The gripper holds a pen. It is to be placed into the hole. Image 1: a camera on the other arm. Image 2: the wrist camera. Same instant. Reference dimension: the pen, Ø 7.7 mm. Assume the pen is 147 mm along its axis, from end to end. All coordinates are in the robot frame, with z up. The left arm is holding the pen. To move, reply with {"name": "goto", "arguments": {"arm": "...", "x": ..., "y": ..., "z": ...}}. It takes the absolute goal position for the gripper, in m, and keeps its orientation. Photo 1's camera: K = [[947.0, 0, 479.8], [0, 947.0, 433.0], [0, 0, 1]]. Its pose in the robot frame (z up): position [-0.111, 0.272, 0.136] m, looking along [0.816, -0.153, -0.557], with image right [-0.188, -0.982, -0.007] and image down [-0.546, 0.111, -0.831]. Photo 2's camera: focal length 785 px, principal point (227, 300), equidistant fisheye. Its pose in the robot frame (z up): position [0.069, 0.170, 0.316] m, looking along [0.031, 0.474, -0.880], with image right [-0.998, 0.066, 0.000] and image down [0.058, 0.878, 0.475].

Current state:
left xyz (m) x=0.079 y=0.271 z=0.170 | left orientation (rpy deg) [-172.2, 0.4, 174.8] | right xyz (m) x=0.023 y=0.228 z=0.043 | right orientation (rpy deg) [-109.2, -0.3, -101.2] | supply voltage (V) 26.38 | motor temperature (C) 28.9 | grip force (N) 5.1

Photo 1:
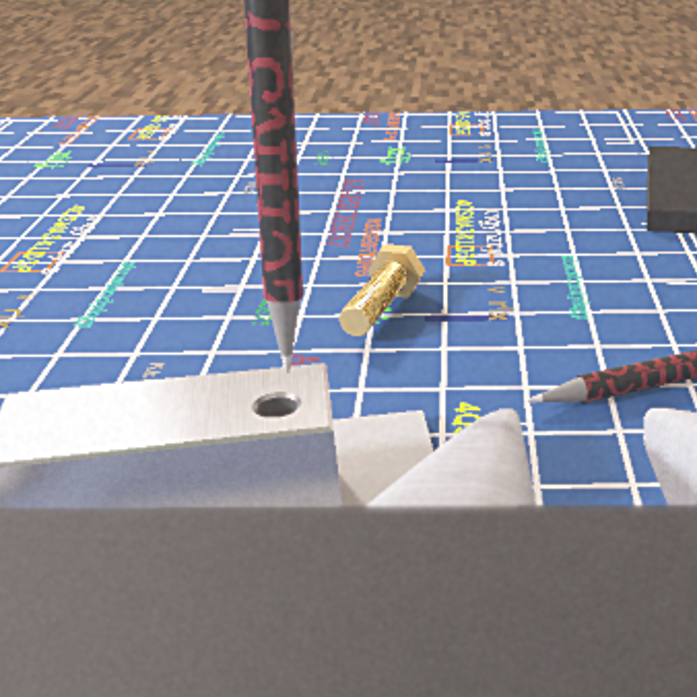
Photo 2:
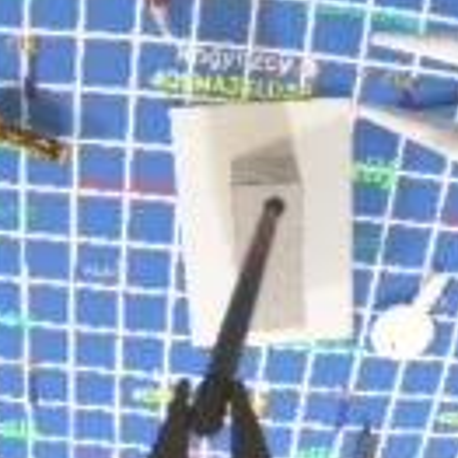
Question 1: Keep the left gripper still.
{"name": "goto", "arguments": {"arm": "left", "x": 0.079, "y": 0.271, "z": 0.170}}

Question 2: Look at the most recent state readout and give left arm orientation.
[-172.2, 0.4, 174.8]
